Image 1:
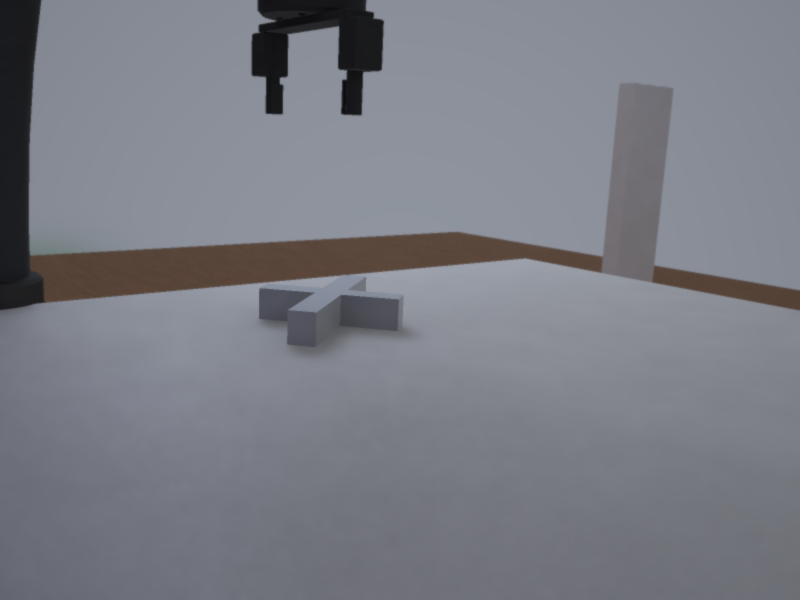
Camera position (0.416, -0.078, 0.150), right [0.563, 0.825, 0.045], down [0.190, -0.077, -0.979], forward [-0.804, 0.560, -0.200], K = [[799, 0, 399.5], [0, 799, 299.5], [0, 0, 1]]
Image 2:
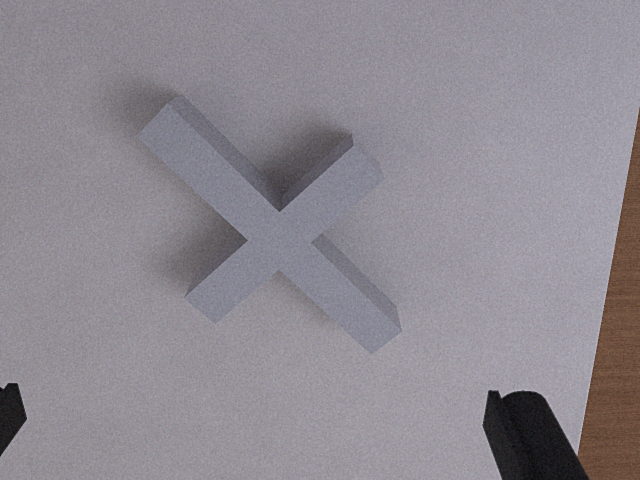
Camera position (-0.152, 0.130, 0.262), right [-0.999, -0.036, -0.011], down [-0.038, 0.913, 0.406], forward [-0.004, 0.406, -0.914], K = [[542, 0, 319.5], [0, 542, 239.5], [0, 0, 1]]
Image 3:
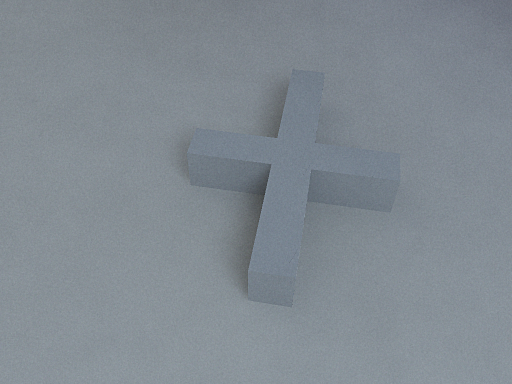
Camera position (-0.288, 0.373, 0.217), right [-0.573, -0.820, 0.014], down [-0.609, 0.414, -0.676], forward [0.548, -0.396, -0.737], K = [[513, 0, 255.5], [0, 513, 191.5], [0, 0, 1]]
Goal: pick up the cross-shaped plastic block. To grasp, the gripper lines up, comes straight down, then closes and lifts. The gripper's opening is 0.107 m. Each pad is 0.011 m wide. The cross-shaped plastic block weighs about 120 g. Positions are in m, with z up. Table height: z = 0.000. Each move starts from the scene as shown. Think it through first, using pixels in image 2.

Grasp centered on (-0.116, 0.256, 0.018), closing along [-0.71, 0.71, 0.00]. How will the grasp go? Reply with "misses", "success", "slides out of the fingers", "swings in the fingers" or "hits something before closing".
Open fingertips: (165, 194) and (317, 333)
Their height above the table: 0.018 m
Way in: clear.
The fingers overlap it by 0.008 m from their tips.
Width at the pads: 0.020 m
Once gripped, the pads press on it head-on.
Weight: about 120 g
Center of mass: (281, 231), 0.026 m horizontally from the middle of where it's gripped
The pads can hold that.
Answer: success

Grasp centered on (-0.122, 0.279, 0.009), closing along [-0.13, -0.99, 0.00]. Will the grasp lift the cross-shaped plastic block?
Open fingertips: (249, 379) and (273, 208)
Their height above the table: 0.009 m
Way in: a finger hits the cross-shaped plastic block at (268, 201).
Answer: No.
